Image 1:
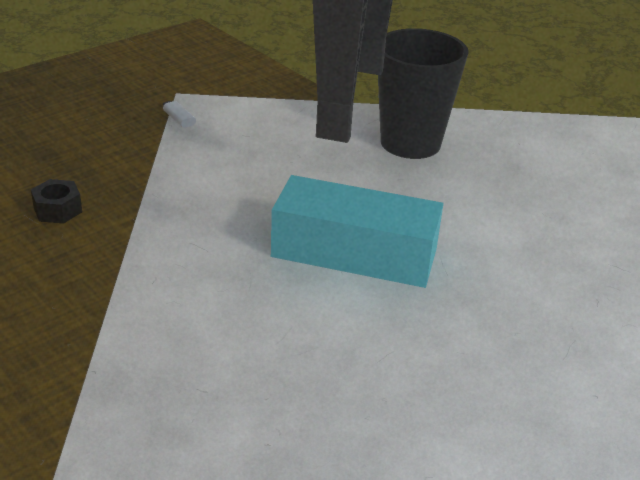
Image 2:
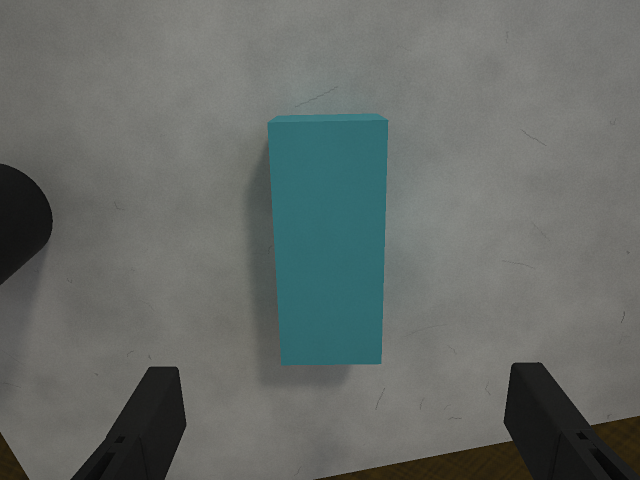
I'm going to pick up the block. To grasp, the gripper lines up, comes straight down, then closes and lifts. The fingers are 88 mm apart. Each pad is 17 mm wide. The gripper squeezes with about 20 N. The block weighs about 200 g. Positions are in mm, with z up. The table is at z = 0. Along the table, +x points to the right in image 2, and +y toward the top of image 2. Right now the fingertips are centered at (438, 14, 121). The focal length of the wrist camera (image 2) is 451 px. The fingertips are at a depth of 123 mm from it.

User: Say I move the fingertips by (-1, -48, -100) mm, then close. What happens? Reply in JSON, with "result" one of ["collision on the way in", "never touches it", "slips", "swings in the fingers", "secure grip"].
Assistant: {"result": "secure grip"}

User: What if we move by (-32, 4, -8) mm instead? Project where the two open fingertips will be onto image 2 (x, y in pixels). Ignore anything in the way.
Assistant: (79, 365) and (384, 362)
